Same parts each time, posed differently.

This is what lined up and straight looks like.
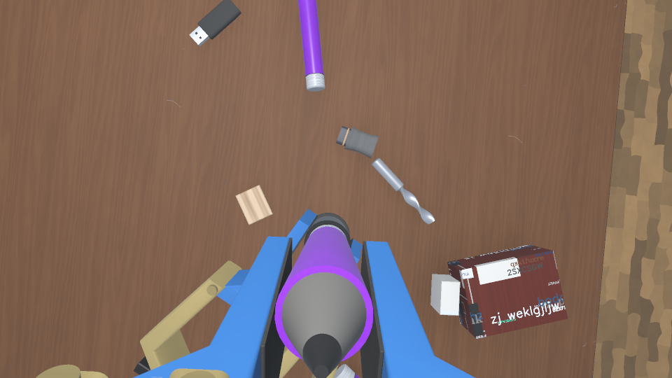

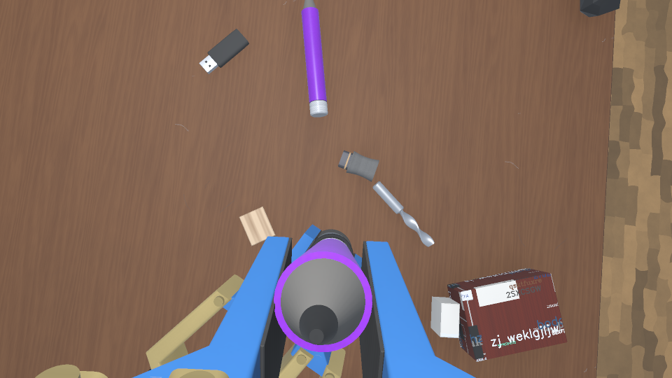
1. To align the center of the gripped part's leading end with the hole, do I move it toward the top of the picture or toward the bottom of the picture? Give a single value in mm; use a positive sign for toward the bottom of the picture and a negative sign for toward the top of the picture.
0
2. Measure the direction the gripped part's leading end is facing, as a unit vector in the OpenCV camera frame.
[0.01, 0.10, 1.00]

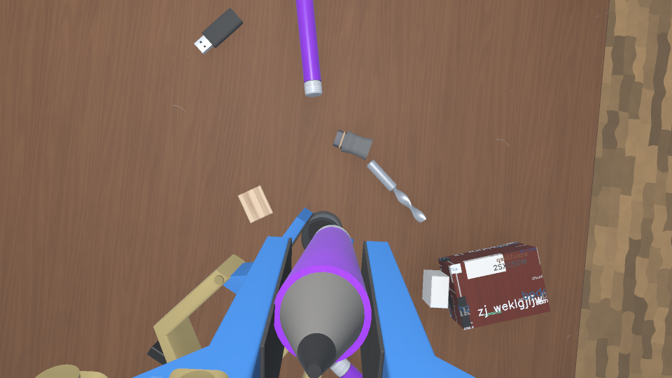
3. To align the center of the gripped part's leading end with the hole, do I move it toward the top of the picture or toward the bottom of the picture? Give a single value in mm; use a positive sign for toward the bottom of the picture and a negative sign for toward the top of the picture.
0
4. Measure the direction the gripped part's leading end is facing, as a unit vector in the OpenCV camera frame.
[0.02, 0.02, 1.00]

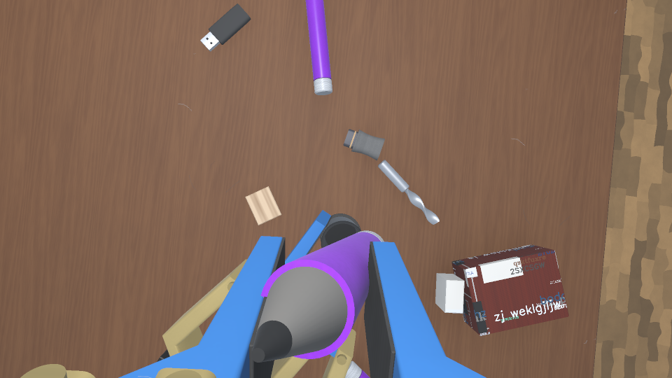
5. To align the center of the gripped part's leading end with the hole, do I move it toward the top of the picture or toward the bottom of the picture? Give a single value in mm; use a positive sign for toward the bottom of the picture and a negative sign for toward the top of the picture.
-2
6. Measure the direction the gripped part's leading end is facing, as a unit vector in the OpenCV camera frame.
[0.18, 0.05, 0.98]

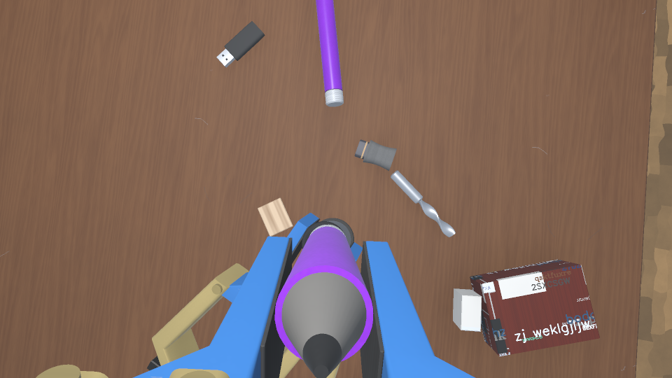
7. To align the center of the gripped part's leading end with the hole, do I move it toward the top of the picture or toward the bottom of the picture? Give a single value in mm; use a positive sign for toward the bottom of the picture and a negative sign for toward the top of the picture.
0
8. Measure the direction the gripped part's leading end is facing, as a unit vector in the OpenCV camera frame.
[-0.01, 0.02, 1.00]

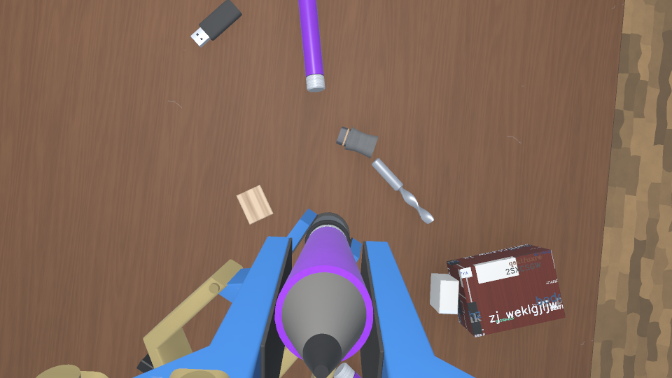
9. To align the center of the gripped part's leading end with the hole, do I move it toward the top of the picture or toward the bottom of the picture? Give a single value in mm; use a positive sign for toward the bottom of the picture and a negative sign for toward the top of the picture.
0
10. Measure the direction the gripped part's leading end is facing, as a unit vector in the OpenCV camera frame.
[-0.01, 0.02, 1.00]

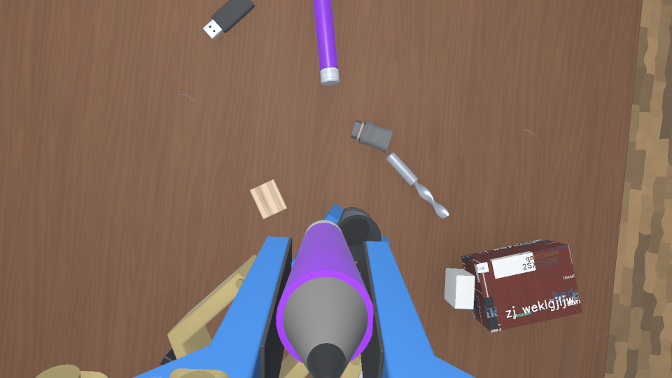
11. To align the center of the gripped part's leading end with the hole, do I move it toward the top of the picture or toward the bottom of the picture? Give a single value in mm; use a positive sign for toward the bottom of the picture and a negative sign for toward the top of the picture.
0
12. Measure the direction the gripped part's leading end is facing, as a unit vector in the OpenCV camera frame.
[-0.02, -0.01, 1.00]

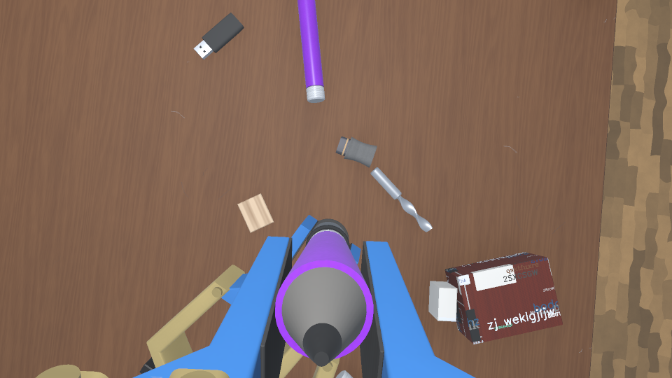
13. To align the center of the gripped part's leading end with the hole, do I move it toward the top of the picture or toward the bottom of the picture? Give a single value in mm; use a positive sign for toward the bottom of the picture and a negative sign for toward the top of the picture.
0
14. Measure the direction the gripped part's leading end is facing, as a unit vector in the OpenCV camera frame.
[-0.01, 0.05, 1.00]
